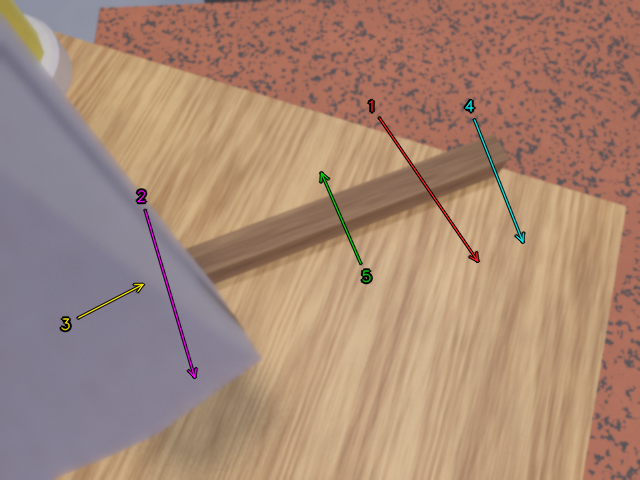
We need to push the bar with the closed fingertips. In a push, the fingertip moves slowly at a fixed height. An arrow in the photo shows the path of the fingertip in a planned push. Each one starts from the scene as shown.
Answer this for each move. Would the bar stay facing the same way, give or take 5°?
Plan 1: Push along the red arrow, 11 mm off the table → No.
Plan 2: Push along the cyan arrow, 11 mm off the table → No.
